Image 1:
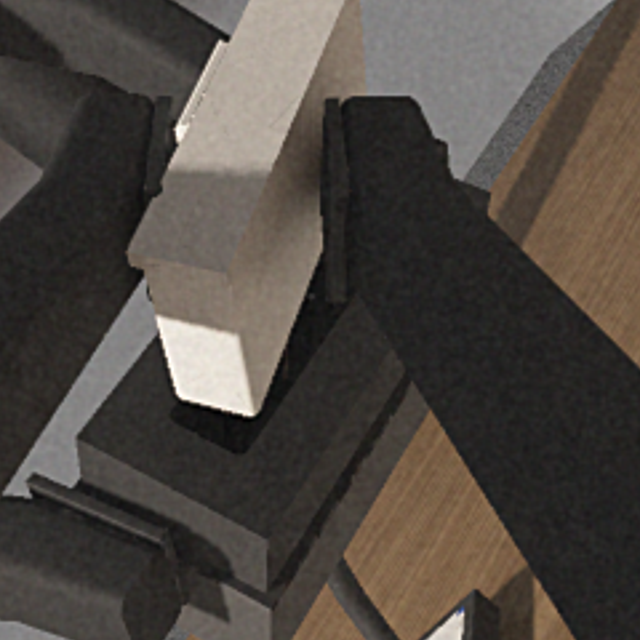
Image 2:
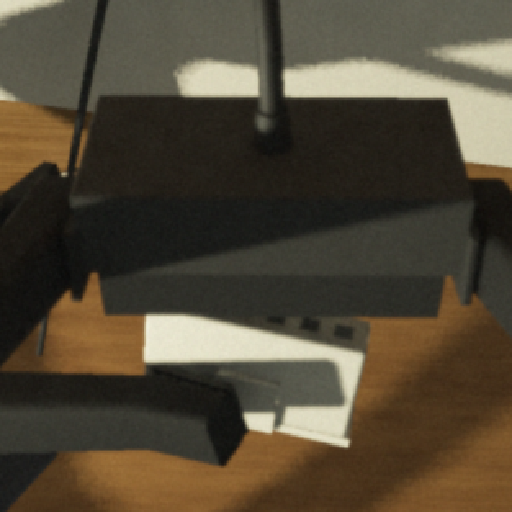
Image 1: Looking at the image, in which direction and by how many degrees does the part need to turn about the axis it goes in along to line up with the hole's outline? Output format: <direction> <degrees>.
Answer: clockwise 11
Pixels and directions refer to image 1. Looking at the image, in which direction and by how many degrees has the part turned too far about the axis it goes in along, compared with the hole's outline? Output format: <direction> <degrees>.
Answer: counterclockwise 11
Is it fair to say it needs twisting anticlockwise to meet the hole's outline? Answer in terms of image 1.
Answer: No
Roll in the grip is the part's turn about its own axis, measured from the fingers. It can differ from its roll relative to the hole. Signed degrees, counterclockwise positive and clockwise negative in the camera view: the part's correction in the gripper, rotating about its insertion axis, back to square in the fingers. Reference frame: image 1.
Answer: 19°
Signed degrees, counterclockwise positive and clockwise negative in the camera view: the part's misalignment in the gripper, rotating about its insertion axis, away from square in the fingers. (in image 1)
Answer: -19°
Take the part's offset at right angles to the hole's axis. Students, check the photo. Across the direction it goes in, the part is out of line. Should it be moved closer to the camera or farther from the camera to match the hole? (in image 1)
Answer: Farther
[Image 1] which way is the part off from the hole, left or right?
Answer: left
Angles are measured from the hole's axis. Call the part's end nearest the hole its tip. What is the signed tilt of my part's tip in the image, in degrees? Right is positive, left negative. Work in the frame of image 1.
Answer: 6°
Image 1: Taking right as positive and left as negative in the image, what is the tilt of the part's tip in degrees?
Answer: 6°
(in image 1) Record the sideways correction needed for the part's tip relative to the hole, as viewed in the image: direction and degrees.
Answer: Left, 6°
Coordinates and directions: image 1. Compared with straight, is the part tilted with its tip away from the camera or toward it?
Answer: It's tilted with its tip away from the camera.
